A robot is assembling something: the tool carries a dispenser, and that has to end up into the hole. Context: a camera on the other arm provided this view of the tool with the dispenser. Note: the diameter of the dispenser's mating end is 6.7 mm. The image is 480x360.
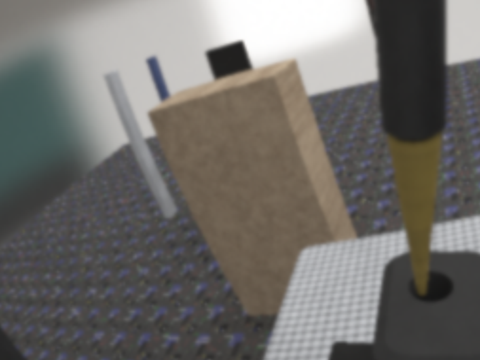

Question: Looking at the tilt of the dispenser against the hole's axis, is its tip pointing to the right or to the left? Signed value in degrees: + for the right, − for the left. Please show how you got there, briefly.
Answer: Tip at (421, 291)
30 mm back along its center line: (414, 122)
If it were straight, that would be at (416, 114)
The difference has a component of 2.3 px to the left
At about 8.3 px/mm, that's 2.3 / 8.3 = 0.3 mm
Its back end leans asin(0.3 / 30) = 1° that way, so its tip points to the right
Answer: 1
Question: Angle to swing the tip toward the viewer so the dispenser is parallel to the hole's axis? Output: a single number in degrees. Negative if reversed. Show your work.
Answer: If it were straight, the dispenser would be seen about 45° from end-on
It's seen about 41° from end-on
Its back end leans 45 - 41 = 4° toward the viewer, so its tip points away from the viewer
Answer: 4
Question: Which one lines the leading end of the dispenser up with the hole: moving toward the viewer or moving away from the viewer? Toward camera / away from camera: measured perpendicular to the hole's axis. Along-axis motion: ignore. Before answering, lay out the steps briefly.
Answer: Tip at (421, 291), hole at (431, 286)
Gap along the axis ≈ 0.4 mm
Pushed straight in, it lands at (422, 293)
Its miss has a component of 7.3 px toward the viewer
Scale that way ≈ 4.33 px/mm
Offset = 7.3 / 4.33 = 1.7 mm
Answer: Away
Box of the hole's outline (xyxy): [408, 271, 453, 302]
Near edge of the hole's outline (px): (431, 302)
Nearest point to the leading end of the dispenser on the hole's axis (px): (430, 284)
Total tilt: 5°
